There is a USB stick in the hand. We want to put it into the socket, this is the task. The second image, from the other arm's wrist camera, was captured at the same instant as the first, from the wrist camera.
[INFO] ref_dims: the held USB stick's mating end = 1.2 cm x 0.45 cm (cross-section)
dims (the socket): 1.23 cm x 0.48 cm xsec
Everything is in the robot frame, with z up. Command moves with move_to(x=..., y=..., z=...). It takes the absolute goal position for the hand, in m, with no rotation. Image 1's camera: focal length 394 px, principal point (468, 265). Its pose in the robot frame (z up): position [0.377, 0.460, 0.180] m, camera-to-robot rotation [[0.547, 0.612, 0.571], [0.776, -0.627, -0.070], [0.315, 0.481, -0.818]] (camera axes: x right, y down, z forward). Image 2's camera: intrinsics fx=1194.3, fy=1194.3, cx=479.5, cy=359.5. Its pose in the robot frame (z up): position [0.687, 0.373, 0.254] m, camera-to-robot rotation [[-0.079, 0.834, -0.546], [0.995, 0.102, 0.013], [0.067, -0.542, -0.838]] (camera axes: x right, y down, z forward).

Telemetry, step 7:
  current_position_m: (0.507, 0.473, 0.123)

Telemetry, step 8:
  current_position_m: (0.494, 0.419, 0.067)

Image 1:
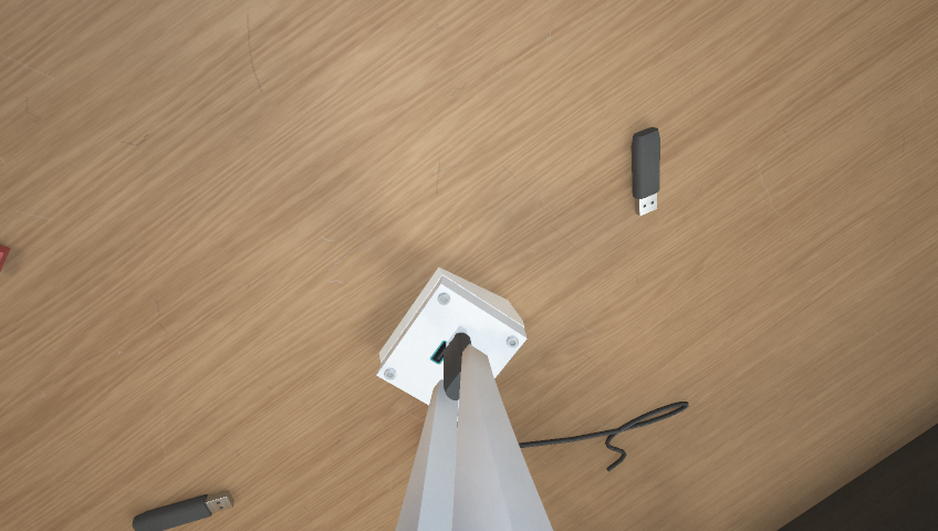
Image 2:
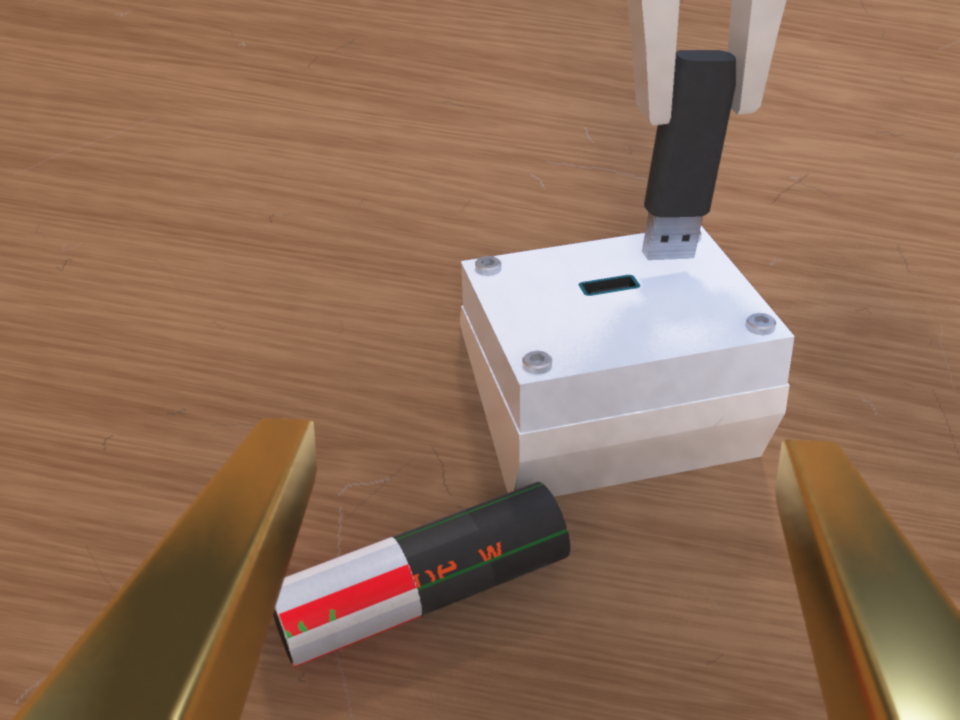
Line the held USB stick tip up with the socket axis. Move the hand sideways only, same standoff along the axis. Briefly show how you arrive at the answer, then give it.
Now at (0.494, 0.419, 0.067)
Move by (0.005, -0.014, 0.000)
x: 0.494 + 0.005 = 0.499
y: 0.419 - 0.014 = 0.405
z: 0.067 + 0.000 = 0.067
Answer: move_to(x=0.499, y=0.405, z=0.067)
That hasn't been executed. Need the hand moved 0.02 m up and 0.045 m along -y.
move_to(x=0.494, y=0.374, z=0.087)
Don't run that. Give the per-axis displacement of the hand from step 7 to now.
(-0.013, -0.054, -0.056)
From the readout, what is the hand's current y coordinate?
0.419
